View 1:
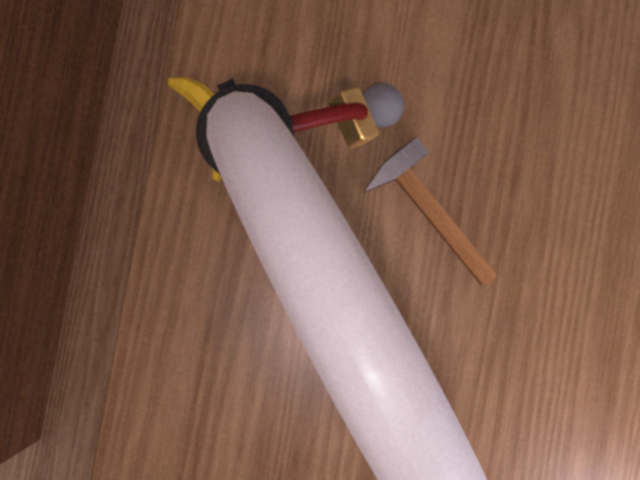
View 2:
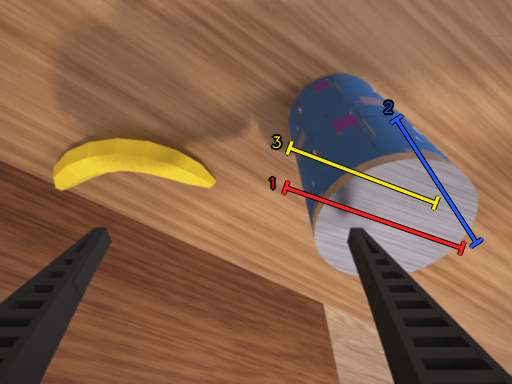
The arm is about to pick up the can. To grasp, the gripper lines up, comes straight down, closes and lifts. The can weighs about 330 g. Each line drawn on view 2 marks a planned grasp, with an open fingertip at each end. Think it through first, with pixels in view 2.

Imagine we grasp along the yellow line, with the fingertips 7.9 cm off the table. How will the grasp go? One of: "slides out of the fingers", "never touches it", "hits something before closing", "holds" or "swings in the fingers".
Open fingertips: (289, 147) and (435, 203)
Way in: clear.
The fingers overlap it by 4.3 cm from their tips.
Width at the pads: 6.5 cm
Once gripped, the pads press on it head-on.
Weight: about 330 g
Center of mass: (353, 157), 0.1 cm horizontally from the middle of where it's gripped
The pads can hold that.
Answer: holds
